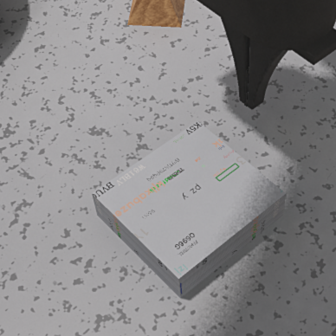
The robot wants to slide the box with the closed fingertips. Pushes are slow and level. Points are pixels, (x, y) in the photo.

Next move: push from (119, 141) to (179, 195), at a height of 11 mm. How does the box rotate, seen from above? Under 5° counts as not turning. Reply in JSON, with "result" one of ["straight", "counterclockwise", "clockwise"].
{"result": "straight"}
